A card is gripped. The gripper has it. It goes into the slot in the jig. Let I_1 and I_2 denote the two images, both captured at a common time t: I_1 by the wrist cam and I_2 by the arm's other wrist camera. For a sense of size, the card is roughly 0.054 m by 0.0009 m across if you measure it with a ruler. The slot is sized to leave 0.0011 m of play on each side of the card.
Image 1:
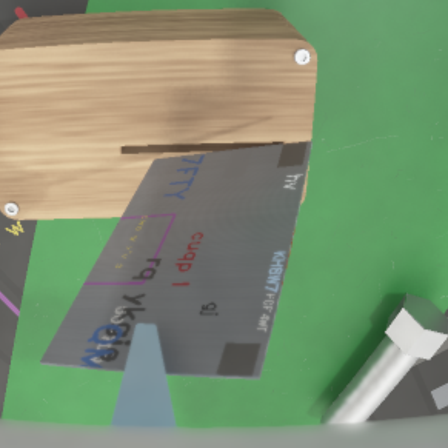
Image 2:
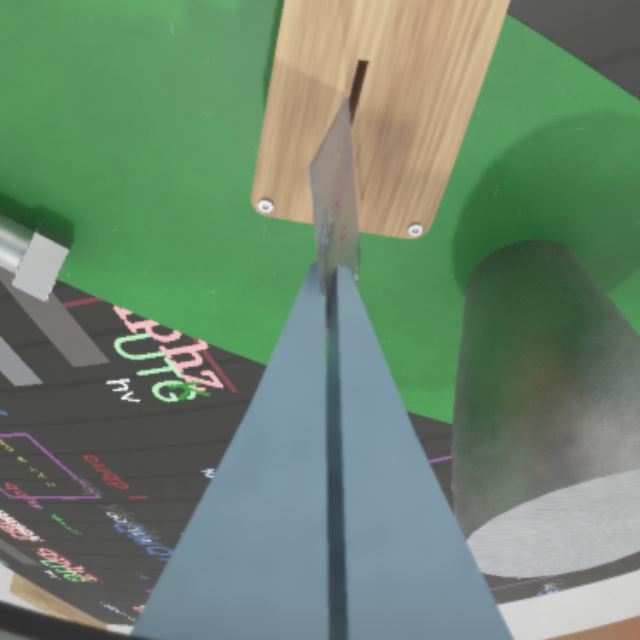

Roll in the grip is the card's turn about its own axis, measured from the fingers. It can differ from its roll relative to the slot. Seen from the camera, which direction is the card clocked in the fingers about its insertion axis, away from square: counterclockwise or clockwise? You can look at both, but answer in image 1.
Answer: counterclockwise
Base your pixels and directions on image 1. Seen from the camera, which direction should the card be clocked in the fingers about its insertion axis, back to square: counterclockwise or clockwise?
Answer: clockwise
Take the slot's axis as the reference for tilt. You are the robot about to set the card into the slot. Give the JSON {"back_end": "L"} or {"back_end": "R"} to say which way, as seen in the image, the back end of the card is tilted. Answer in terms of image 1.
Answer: {"back_end": "L"}
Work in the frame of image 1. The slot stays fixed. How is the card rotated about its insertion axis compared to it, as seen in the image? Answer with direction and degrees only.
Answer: counterclockwise 17 degrees
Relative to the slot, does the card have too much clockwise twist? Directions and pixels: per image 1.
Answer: No.
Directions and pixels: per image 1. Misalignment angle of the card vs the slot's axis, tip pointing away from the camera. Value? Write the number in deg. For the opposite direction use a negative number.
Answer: -5
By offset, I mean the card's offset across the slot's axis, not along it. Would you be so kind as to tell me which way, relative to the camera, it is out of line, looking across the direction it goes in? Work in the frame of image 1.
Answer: Toward the camera
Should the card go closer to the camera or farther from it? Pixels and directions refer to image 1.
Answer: Farther
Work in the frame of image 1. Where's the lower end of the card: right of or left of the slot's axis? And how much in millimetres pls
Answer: Right, 8 mm
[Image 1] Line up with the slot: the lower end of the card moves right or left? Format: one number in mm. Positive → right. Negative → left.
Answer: -8
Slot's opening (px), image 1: (203, 148)
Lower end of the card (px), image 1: (229, 150)
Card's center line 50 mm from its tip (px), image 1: (185, 258)
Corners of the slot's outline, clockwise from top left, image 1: (120, 146), (284, 142), (283, 150), (120, 154)
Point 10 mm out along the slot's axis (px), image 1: (205, 161)
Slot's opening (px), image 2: (344, 138)
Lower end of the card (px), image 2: (353, 181)
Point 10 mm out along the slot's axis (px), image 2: (344, 155)
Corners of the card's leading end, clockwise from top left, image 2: (346, 101), (349, 100), (360, 256), (358, 256)
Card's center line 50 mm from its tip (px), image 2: (340, 237)
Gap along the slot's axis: 12 mm
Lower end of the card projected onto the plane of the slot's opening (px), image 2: (353, 159)
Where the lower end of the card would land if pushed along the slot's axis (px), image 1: (225, 135)
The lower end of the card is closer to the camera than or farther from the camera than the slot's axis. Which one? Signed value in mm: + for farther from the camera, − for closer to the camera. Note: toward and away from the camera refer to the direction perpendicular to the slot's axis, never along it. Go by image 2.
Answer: 9
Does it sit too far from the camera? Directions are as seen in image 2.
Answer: Yes.
